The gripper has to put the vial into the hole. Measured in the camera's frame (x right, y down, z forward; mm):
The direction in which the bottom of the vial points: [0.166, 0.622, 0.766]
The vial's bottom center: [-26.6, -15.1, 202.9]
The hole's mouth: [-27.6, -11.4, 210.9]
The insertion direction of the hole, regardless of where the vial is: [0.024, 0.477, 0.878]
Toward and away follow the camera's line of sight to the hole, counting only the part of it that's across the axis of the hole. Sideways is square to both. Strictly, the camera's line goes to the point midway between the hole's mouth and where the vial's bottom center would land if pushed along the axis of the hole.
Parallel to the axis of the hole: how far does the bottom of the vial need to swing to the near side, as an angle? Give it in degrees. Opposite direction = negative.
-12

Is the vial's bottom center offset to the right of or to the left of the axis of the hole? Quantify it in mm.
1.0 mm right

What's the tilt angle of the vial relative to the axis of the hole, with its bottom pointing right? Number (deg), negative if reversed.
+5

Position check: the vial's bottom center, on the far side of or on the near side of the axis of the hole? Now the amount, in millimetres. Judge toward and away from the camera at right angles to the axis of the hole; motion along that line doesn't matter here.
0.9 mm to the near side
